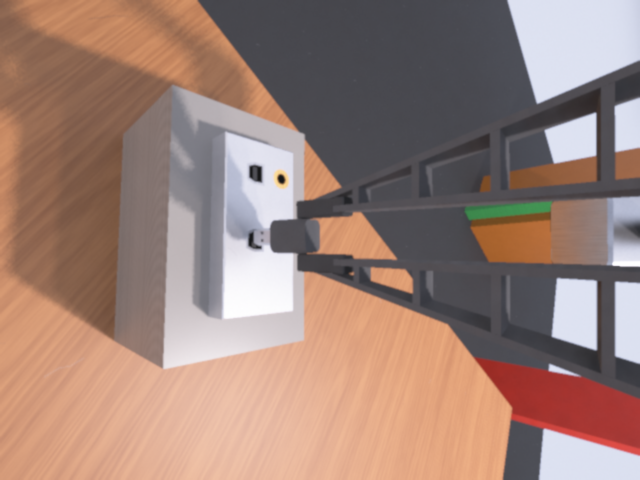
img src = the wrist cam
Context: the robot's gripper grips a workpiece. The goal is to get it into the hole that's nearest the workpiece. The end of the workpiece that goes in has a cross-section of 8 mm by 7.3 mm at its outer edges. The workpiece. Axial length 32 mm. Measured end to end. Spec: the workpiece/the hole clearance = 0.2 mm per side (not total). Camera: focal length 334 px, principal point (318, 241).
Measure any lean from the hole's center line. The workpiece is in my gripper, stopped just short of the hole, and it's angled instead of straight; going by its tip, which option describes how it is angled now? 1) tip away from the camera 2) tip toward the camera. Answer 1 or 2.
2
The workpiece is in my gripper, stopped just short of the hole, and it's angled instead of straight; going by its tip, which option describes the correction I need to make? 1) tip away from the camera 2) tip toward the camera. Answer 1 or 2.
1
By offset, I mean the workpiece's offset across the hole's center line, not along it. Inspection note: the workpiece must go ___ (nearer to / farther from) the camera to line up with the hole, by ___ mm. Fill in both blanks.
Nearer to, 2.1 mm
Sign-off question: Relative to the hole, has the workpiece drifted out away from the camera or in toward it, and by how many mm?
Out away from the camera, 2.1 mm
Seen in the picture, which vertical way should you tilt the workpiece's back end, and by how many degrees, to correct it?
Up, 4°
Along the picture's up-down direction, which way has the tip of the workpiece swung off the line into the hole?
Upward
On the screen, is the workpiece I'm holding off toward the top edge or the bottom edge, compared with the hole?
top
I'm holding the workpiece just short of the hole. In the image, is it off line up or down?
up
